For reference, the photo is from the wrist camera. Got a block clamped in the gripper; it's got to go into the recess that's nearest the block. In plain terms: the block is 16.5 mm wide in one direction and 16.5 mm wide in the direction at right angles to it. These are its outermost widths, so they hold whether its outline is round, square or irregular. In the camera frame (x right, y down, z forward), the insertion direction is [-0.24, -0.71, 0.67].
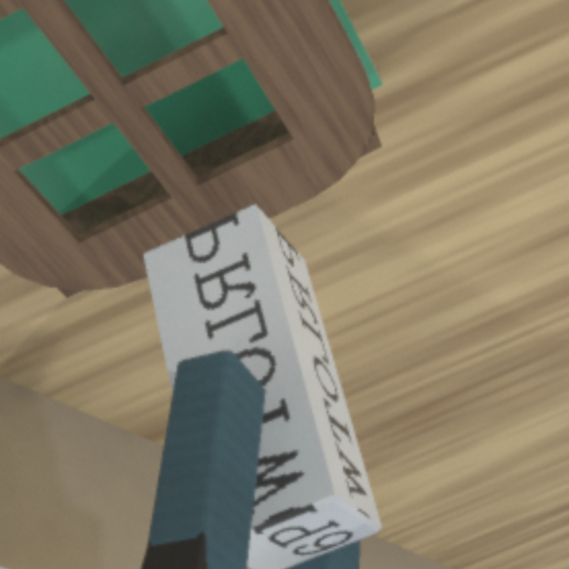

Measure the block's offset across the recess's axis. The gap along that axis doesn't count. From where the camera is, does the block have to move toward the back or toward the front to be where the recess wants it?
front
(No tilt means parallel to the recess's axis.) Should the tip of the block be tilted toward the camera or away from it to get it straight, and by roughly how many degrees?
Away from the camera, 14°
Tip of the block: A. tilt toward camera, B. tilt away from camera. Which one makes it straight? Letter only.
B
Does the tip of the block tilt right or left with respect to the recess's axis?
Left
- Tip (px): [226, 254]
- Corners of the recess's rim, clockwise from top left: [140, 108], [243, 57], [294, 139], [198, 185]
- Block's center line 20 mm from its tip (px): [258, 380]
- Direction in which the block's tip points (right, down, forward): [-0.29, -0.84, 0.46]
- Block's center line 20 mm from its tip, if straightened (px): [246, 360]
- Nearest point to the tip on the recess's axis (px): [244, 244]
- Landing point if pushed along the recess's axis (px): [203, 132]
